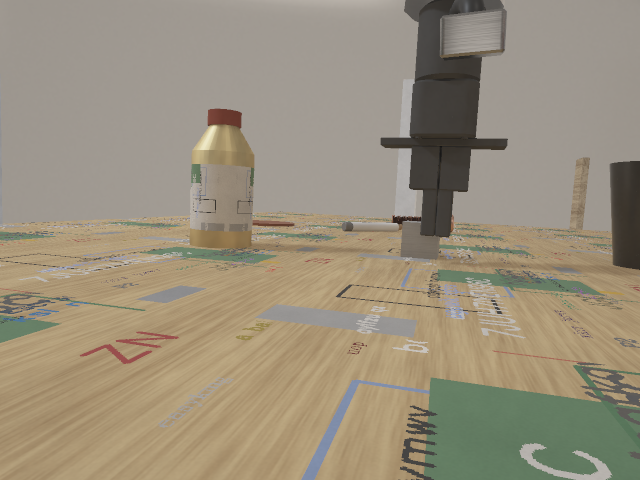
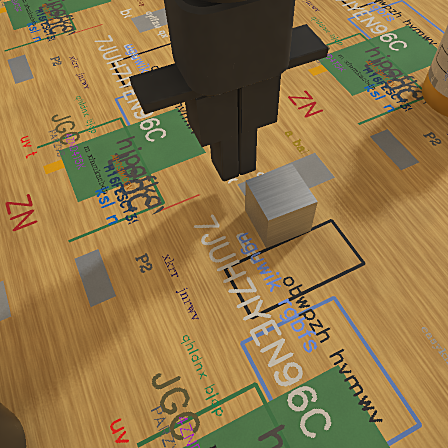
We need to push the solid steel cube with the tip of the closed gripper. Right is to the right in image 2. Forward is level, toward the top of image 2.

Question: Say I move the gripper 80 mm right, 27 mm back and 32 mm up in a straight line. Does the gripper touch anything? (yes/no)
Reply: yes
